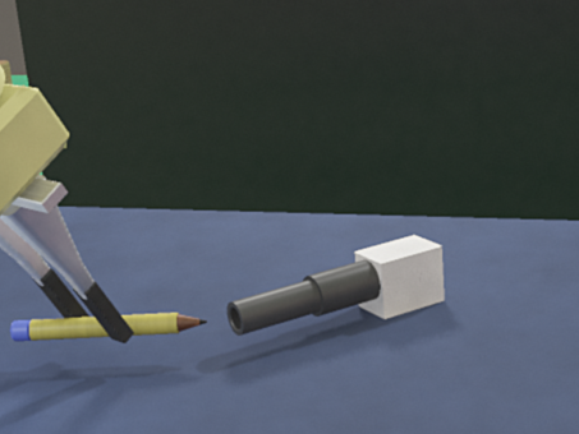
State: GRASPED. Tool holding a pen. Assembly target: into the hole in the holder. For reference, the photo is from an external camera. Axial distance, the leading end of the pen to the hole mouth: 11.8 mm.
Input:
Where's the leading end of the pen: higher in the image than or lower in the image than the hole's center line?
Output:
Higher
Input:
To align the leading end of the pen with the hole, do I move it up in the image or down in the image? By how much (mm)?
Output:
Down, 2.3 mm
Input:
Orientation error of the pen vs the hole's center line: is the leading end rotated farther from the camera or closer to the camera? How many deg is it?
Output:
Closer, 32 degrees
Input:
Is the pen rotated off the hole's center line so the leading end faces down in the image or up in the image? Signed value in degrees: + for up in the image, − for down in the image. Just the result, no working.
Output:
-13
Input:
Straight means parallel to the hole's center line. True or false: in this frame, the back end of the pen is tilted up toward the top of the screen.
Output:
True
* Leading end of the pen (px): [207, 321]
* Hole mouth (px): [234, 318]
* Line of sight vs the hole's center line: 67 degrees
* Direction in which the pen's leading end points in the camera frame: [1.00, -0.05, -0.08]
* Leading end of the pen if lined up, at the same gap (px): [212, 325]
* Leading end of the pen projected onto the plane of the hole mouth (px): [229, 315]
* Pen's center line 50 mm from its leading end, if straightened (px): [106, 350]
